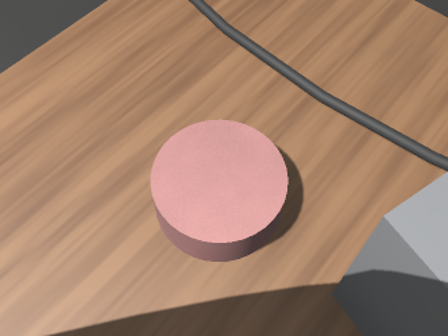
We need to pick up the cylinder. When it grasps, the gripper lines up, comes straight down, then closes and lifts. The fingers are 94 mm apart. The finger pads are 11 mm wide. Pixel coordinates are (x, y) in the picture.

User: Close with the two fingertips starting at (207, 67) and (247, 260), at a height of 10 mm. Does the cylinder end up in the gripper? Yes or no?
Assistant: Yes
